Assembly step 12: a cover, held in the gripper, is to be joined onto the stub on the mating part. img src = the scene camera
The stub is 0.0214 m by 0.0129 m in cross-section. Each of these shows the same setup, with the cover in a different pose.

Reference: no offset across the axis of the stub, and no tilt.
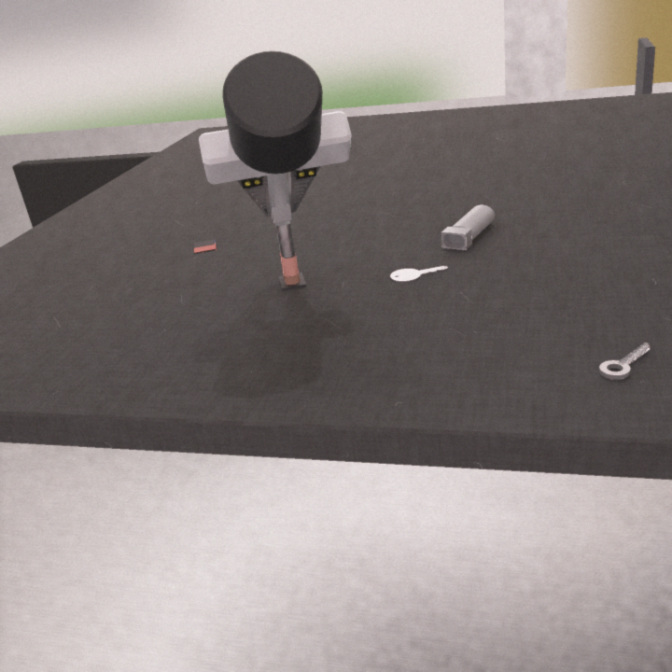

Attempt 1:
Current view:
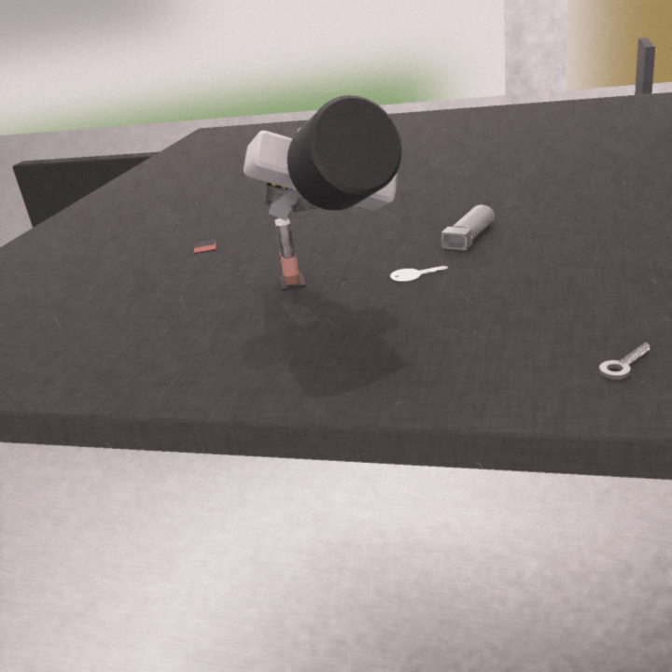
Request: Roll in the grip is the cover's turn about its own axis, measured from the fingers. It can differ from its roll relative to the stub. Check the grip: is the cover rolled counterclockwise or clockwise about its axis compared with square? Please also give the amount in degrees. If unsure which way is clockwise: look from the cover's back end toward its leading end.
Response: 19 deg clockwise

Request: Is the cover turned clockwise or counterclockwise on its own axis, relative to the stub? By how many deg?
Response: 19 deg clockwise

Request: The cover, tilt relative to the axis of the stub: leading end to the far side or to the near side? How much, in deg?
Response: 13 deg to the far side

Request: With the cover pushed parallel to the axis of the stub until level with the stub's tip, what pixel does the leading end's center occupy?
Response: x=282, y=223
